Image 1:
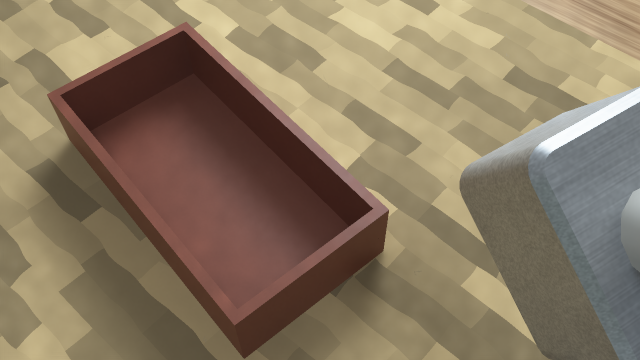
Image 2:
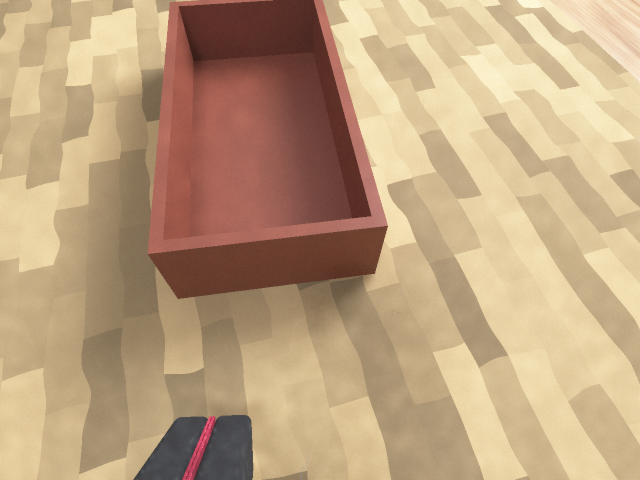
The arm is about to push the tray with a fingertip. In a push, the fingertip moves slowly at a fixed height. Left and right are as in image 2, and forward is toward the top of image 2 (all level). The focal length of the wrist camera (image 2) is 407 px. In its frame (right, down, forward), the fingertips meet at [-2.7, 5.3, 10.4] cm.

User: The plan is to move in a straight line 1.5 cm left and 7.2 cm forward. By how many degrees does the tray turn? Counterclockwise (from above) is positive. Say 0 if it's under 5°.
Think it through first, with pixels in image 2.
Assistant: The push goes from [213, 446] to [200, 216].
In image 2, it goes mostly up.
The center of mass is at [261, 130].
The push's line passes left of the center of mass.
Pushing up, left of the center of mass, turns it clockwise.
Answer: -10
